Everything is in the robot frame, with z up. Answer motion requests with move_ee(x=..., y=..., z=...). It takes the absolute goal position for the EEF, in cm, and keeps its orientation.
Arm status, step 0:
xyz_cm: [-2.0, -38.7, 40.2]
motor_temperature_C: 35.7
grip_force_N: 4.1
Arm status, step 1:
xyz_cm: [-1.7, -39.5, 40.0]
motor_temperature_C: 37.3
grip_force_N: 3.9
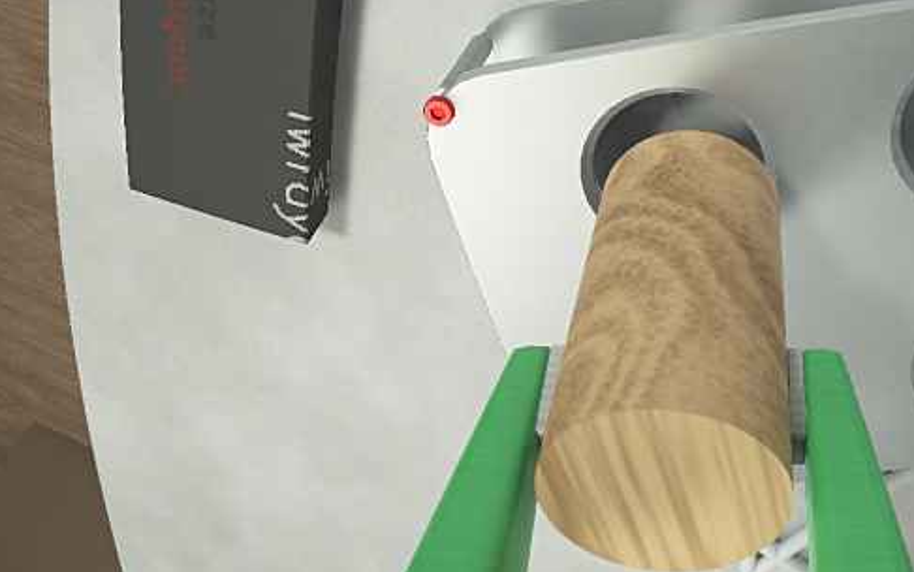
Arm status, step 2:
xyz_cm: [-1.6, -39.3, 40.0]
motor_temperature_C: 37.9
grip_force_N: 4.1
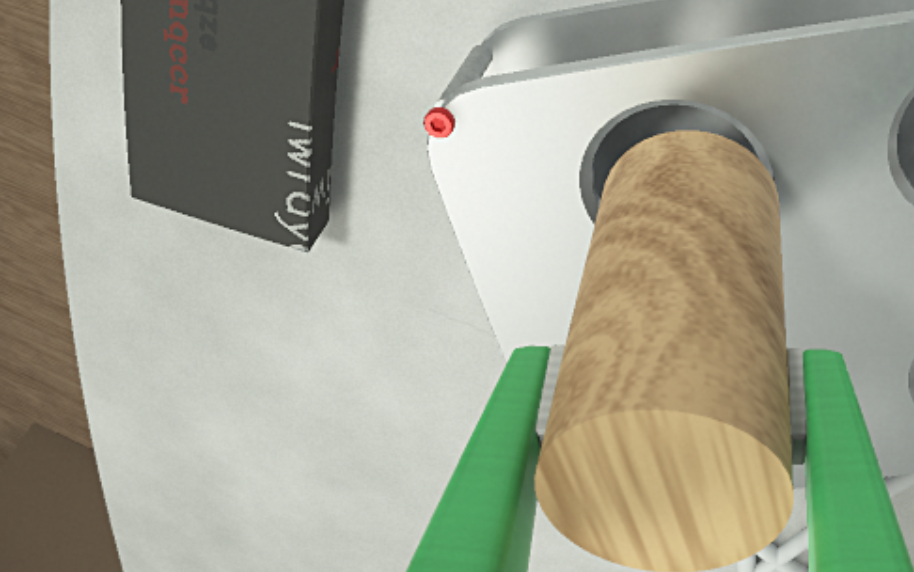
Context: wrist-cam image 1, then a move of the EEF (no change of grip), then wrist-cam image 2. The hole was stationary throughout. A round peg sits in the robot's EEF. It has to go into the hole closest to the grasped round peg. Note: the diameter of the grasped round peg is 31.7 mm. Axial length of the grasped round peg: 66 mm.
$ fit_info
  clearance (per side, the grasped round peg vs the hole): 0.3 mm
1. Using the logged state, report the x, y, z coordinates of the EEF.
[-1.6, -39.3, 40.0]

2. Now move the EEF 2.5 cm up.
move_ee(x=-1.6, y=-39.3, z=42.5)

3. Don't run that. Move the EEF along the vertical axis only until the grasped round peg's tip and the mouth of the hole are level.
move_ee(x=-1.6, y=-39.3, z=39.3)
